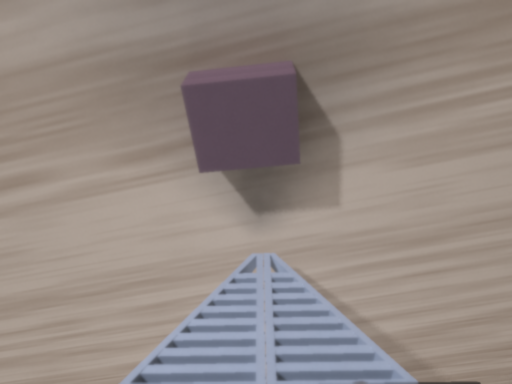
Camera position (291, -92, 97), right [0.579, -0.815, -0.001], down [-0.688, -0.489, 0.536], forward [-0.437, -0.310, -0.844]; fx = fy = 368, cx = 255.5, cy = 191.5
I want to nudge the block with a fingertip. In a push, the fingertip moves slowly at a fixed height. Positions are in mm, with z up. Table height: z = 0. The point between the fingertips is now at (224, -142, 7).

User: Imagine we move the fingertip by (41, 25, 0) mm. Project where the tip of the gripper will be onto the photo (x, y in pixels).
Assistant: (276, 119)

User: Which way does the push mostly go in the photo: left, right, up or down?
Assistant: up

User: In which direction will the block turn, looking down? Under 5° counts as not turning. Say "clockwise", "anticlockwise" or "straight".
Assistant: anticlockwise

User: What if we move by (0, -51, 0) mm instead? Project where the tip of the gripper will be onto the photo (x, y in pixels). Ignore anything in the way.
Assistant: (375, 318)
